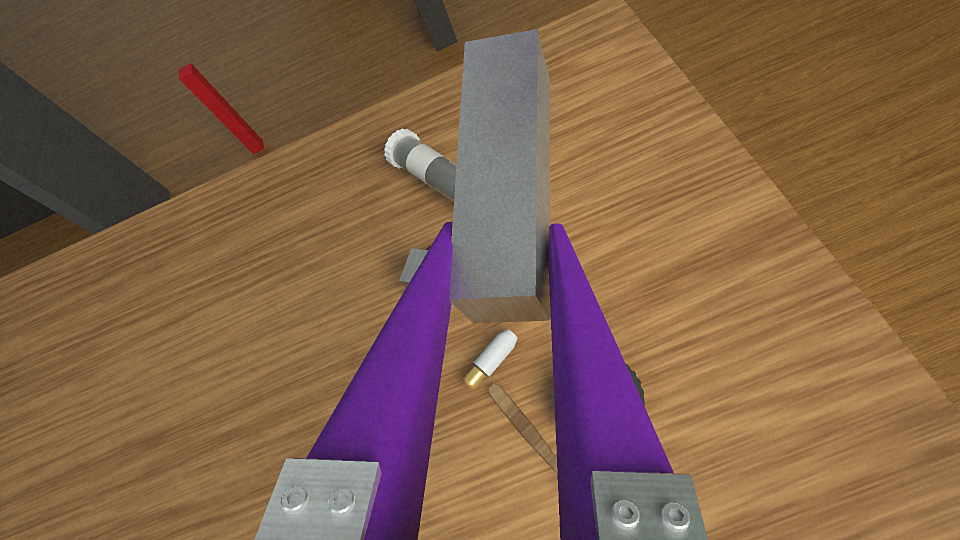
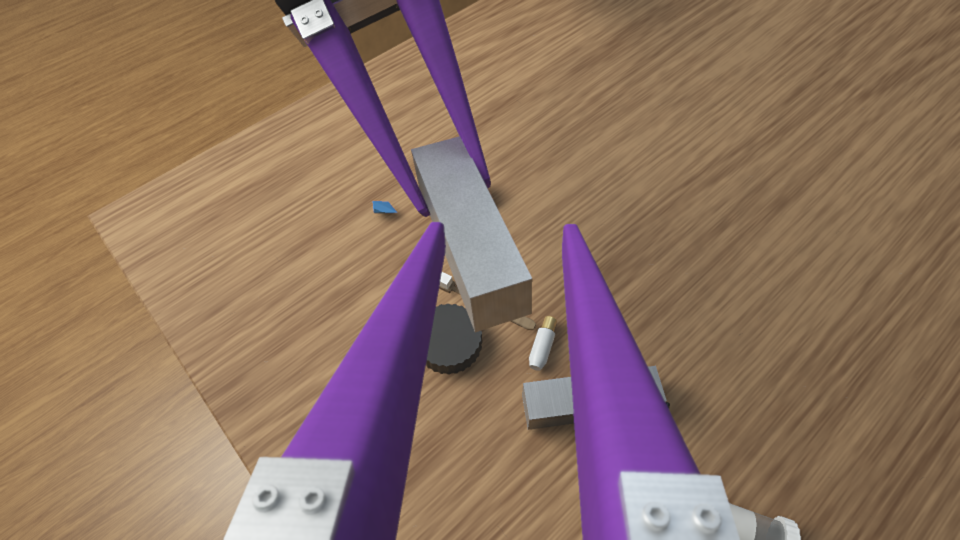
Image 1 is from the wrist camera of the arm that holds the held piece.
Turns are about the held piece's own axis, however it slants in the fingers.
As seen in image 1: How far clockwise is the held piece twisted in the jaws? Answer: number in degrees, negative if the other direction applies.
-12.8
